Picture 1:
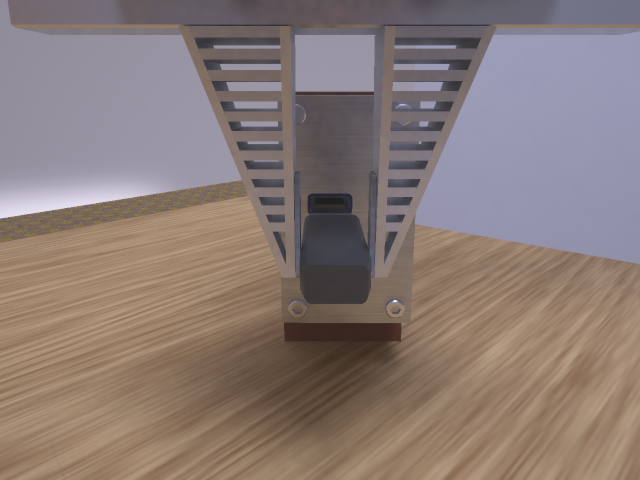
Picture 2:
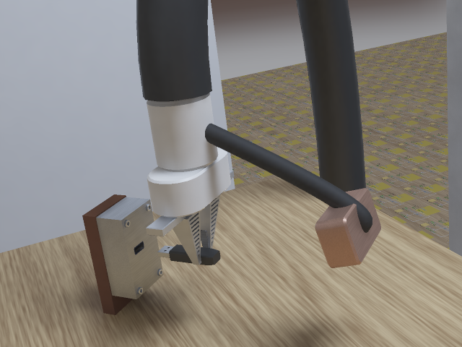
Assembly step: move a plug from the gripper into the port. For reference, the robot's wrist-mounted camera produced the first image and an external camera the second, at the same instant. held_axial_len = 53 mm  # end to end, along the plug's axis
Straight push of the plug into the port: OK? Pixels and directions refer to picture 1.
Yes. It's lined up and straight, so slide it straight in.

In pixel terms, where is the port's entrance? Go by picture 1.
(329, 204)

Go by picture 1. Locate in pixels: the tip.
(330, 221)

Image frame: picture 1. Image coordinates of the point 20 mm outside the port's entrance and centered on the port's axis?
(330, 218)

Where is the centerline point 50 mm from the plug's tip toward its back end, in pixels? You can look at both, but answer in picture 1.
(335, 280)

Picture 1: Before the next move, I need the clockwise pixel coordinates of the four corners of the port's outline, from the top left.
(309, 196), (349, 196), (349, 212), (309, 212)

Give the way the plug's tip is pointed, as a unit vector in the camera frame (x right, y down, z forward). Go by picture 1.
[0.00, -0.26, 0.96]

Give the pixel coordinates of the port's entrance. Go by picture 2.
(139, 248)

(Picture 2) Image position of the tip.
(161, 250)

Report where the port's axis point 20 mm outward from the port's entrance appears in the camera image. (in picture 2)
(158, 250)

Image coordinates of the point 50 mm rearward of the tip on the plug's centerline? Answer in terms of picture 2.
(213, 257)

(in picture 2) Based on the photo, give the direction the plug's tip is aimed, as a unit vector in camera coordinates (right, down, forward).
[-0.89, -0.05, 0.45]

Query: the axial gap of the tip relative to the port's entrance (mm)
22 mm

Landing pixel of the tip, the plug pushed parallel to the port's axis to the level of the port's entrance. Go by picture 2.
(139, 248)

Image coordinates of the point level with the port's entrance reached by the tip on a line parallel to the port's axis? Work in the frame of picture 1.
(329, 204)
